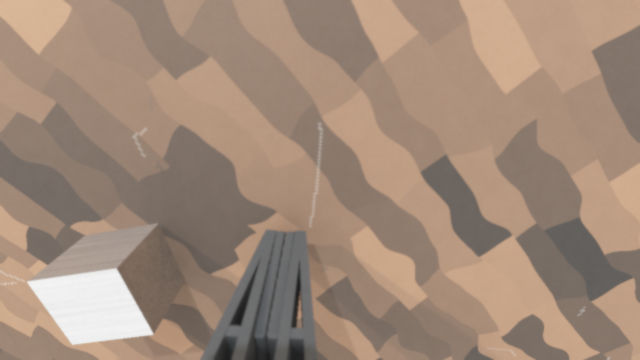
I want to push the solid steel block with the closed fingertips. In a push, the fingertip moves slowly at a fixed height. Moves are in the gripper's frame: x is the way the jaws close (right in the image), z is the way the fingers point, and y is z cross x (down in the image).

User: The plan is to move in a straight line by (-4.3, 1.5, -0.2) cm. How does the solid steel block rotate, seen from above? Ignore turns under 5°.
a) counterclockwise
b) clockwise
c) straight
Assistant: b
